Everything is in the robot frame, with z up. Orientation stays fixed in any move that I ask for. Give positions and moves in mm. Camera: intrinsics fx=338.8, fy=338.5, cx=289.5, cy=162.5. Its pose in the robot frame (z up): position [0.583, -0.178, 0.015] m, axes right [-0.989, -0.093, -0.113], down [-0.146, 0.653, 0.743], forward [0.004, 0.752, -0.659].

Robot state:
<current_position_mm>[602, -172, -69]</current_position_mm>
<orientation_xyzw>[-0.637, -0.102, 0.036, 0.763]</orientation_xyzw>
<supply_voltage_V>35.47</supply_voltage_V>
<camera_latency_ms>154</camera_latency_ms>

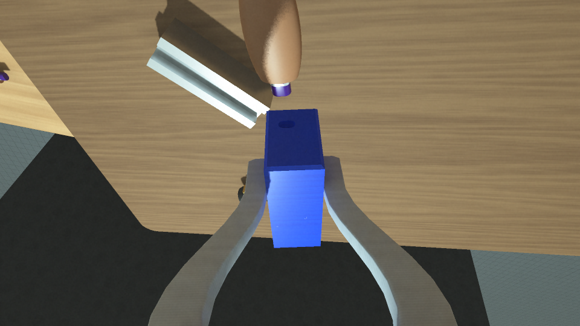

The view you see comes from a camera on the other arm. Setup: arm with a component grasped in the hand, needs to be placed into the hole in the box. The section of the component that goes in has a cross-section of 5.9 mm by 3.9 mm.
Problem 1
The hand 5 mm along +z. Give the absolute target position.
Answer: [602, -172, -64]
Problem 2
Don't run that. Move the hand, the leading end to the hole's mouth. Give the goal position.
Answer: [600, -153, -76]
